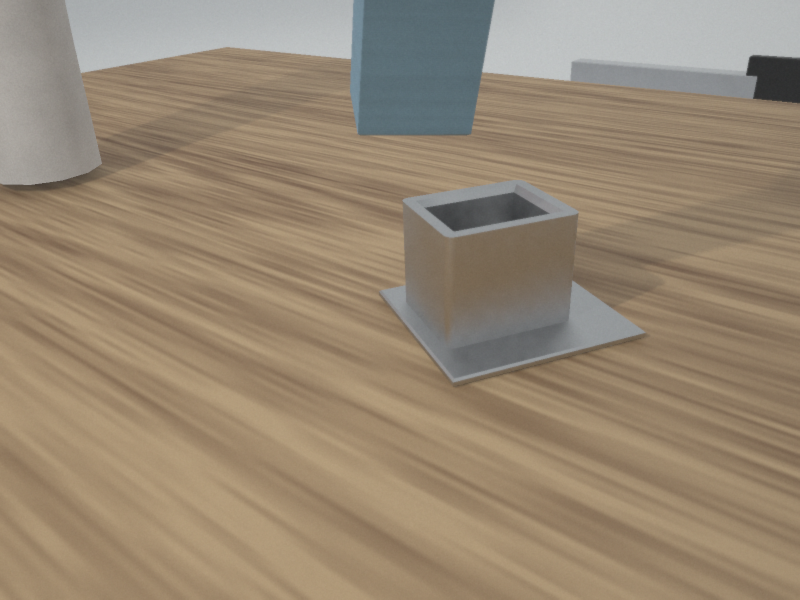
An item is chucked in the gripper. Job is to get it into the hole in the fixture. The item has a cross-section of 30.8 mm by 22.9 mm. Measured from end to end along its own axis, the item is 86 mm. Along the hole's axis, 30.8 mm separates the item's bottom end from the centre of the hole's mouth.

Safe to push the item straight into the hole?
Not yet. Swing the item's tail end 8° to the left and 16° away from the viewer, pivoting on its tip. Roll it 13° anticlockwise, as seen from its tail end. Shift the item 0.023 m to the right and 0.010 m away from the viewer. Then slide it straight in.

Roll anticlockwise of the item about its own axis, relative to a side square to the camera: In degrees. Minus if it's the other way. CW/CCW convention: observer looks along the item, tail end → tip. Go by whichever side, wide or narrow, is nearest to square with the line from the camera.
12

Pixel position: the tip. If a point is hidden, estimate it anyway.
(408, 114)

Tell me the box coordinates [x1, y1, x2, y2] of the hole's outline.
[423, 186, 554, 228]

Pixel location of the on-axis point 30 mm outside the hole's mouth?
(490, 107)

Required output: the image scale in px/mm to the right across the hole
3.2

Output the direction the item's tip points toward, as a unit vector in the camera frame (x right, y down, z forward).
[-0.08, 0.70, 0.71]

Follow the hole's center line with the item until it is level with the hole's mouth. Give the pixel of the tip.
(411, 218)

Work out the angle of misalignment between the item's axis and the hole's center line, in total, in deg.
18°
